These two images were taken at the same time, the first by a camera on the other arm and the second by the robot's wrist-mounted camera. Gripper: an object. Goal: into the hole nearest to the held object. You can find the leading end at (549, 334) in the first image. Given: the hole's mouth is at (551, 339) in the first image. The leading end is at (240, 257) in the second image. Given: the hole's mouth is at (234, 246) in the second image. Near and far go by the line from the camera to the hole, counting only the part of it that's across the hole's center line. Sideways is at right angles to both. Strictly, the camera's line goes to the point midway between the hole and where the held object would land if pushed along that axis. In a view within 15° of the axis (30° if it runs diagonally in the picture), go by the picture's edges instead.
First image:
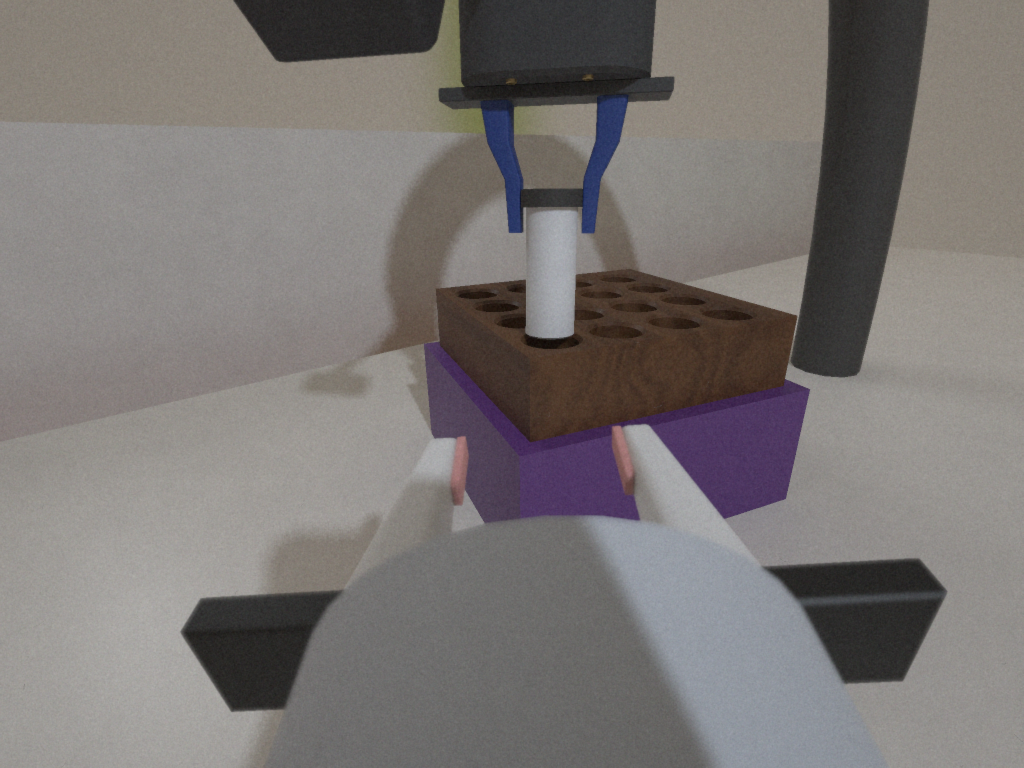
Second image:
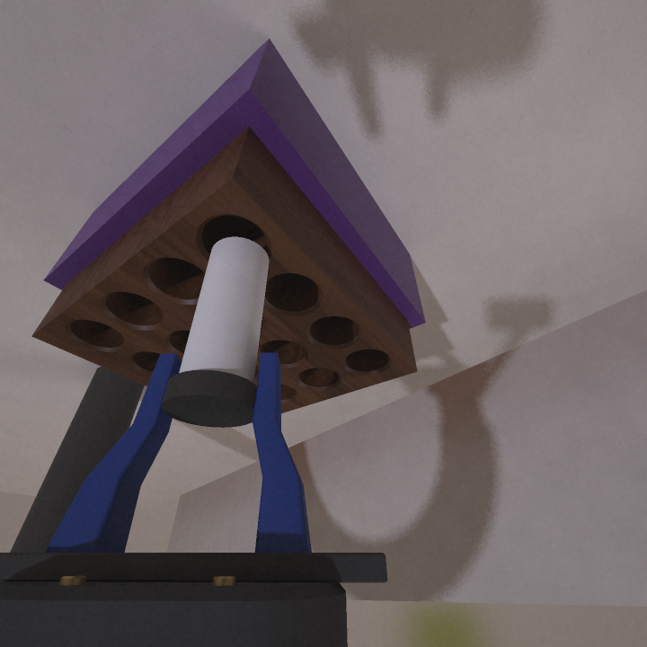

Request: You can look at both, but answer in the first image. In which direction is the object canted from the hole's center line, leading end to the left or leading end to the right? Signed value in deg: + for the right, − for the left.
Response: 0

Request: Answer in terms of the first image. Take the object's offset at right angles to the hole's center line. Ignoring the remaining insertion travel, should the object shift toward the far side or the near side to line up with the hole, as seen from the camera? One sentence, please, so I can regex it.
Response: It should shift toward the near side.

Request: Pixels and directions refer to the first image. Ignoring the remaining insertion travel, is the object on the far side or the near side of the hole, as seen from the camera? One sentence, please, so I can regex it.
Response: It is on the far side.

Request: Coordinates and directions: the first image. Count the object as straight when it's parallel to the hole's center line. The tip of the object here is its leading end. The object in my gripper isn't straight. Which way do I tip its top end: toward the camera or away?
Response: Toward the camera.

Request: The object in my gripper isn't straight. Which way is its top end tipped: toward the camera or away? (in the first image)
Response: Away from the camera.
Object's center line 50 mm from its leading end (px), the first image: (551, 239)
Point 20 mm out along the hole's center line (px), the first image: (552, 302)
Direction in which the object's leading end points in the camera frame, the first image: [0.01, 0.95, 0.32]
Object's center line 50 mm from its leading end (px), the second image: (222, 351)
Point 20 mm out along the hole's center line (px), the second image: (226, 277)
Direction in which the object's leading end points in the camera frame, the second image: [0.00, -0.82, 0.57]
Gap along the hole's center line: 1 mm
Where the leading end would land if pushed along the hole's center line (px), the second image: (241, 255)
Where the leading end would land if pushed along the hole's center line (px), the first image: (549, 335)

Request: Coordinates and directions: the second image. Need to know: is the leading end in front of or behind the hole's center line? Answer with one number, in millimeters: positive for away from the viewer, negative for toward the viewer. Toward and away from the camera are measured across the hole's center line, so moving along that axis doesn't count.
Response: 5
